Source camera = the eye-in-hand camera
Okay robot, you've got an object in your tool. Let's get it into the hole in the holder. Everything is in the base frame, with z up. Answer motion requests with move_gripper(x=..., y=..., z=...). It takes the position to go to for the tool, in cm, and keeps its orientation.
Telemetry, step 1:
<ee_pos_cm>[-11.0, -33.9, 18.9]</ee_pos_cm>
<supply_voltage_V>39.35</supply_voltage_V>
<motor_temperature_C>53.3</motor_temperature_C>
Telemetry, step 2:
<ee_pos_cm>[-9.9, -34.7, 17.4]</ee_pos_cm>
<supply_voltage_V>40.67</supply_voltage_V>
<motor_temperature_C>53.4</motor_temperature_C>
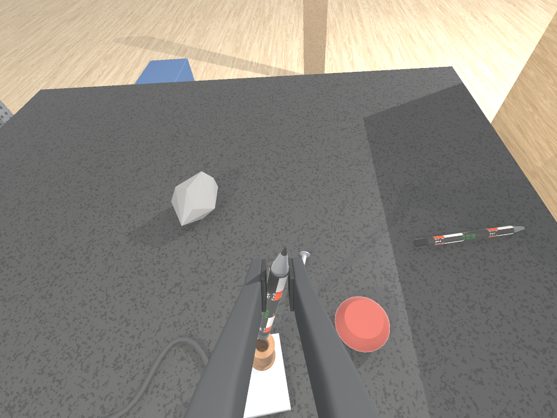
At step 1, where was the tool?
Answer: [-11.0, -33.9, 18.9]
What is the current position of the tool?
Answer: [-9.9, -34.7, 17.4]
